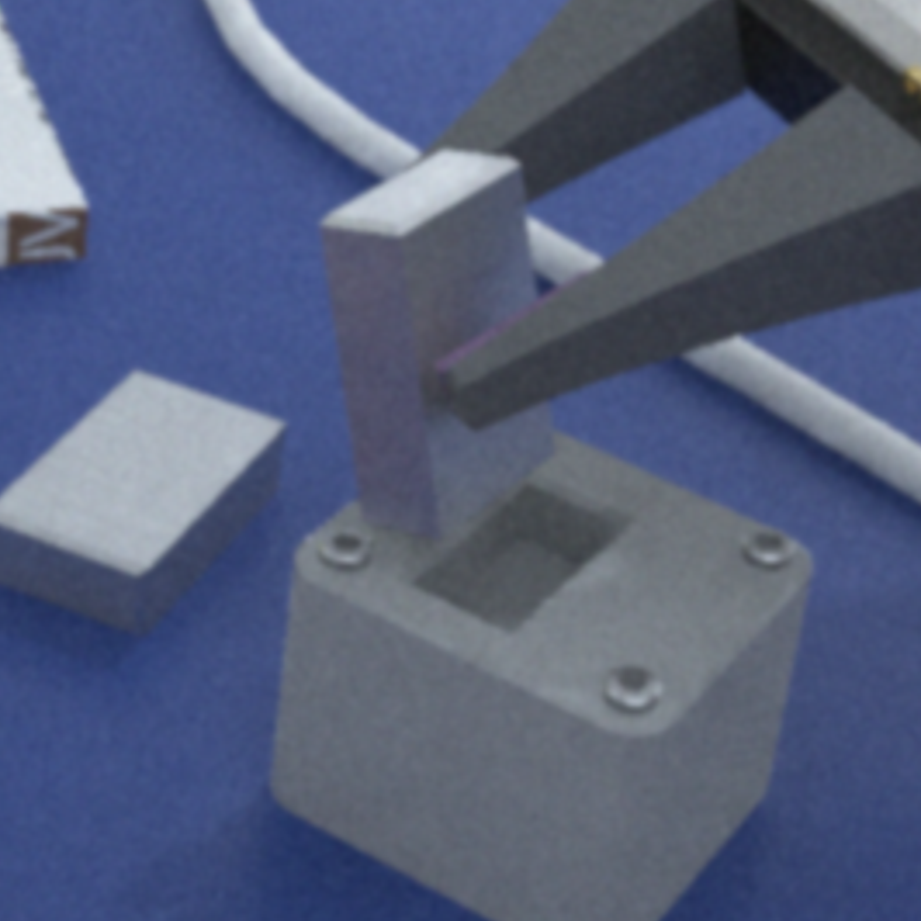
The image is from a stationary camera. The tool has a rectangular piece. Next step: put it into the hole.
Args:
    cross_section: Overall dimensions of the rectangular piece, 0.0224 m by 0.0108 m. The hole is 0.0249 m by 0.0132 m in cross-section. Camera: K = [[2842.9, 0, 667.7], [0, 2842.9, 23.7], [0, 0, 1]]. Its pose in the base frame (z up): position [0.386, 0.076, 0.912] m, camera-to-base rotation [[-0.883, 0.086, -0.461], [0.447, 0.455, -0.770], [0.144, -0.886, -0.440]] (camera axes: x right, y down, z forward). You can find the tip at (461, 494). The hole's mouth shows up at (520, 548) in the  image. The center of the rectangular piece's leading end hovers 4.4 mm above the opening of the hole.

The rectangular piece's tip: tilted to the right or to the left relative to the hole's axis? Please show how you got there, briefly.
Tip at (461, 494)
30 mm back along its center line: (429, 247)
If it were straight, that would be at (492, 268)
The difference has a component of 67.3 px to the left
At about 9.2 px/mm, that's 67.3 / 9.2 = 7.3 mm
Its back end leans asin(7.3 / 30) = 14° that way, so its tip points to the right
=> right
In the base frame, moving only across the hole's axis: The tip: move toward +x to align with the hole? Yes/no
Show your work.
Move to the right ≈ 7.4 mm, along [-0.88, 0.48, 0.00]
Move further from the camera ≈ -2.5 mm, along [-0.48, -0.88, 0.00]
x: 7.4 × -0.88 + -2.5 × -0.48 = -5.3 mm
=> no
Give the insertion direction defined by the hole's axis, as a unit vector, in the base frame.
[0.00, 0.00, -1.00]
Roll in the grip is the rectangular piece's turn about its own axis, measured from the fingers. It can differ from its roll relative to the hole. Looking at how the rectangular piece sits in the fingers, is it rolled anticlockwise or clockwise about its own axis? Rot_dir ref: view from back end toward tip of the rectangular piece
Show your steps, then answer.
Across its tip, its midline runs from (430, 488) to (494, 501)
Square in the fingers, that would run from (441, 483) to (483, 507)
So it's rolled about 22° anticlockwise
=> anticlockwise
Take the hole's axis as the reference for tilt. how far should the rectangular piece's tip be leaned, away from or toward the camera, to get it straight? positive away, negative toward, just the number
+9°
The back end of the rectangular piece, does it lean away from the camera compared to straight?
Yes
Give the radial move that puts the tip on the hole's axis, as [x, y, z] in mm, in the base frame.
[-5.3, 5.8, 0.0]
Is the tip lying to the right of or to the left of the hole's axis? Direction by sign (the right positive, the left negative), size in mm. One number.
-7.4
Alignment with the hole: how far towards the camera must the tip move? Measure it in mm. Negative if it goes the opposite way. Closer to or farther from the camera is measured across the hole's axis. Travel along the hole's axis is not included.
2.5
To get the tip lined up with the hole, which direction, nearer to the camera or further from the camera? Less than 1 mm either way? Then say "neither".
nearer
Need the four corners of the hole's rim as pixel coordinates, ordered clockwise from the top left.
(410, 578), (529, 475), (626, 520), (511, 627)
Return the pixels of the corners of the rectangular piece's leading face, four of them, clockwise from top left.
(375, 528), (482, 451), (545, 462), (440, 541)
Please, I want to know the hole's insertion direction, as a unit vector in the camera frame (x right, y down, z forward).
[-0.14, 0.89, 0.44]
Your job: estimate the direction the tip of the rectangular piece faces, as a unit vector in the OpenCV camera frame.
[0.10, 0.95, 0.29]
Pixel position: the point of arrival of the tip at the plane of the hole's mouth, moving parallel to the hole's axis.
(457, 526)
